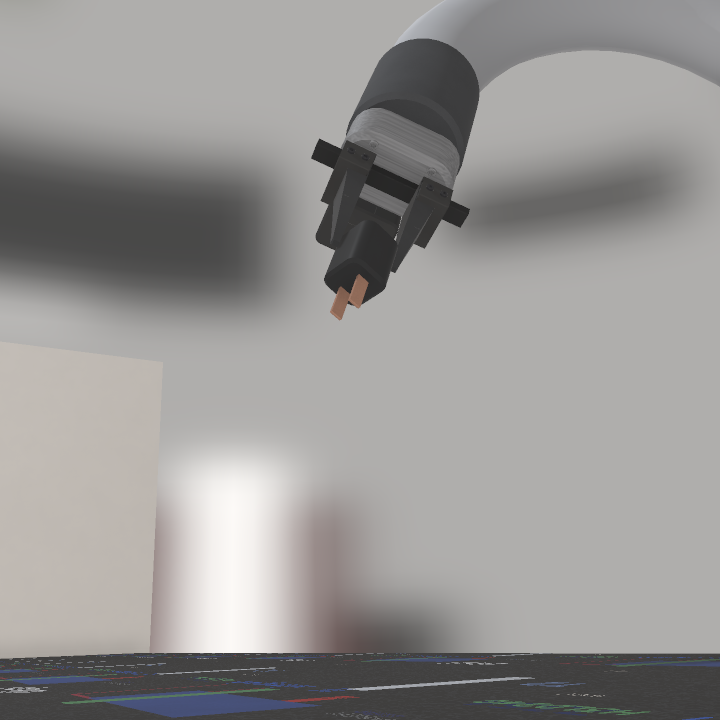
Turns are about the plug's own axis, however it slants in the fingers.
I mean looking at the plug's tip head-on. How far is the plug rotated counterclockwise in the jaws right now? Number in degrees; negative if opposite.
-23
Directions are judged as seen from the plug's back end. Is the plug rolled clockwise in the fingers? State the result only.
no
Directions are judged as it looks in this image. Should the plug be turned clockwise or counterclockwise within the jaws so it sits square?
counterclockwise
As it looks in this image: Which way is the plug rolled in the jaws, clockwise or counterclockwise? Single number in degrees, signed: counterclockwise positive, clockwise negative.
-23
